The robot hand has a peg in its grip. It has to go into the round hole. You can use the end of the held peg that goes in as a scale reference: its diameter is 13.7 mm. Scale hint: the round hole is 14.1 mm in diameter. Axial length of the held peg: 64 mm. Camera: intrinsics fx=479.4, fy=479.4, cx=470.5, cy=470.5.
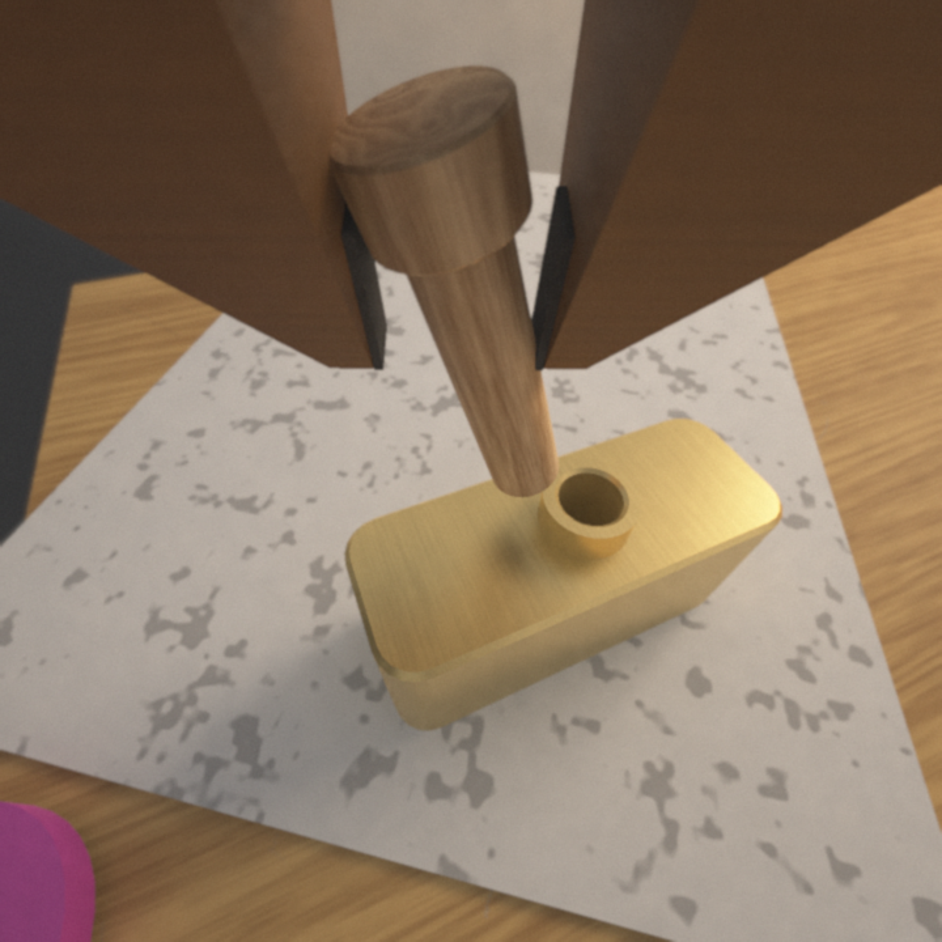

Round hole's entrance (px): (591, 496)
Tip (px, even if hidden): (525, 470)
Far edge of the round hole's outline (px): (596, 471)
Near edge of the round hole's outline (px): (586, 522)
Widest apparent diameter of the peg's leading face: 57 px
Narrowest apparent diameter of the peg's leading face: 47 px
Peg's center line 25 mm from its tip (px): (499, 387)
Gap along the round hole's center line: 8.1 mm
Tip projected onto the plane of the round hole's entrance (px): (521, 494)
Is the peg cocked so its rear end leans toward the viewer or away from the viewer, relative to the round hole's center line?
Toward
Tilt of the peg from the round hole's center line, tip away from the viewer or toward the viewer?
Away
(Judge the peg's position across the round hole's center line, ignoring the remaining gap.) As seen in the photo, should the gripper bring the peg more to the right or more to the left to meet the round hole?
It should bring it more to the right.
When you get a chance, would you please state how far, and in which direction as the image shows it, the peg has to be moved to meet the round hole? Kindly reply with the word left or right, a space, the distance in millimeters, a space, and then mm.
right 14.5 mm
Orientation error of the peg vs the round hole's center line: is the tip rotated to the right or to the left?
Right
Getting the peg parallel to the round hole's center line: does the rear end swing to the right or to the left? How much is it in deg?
Right, 13°
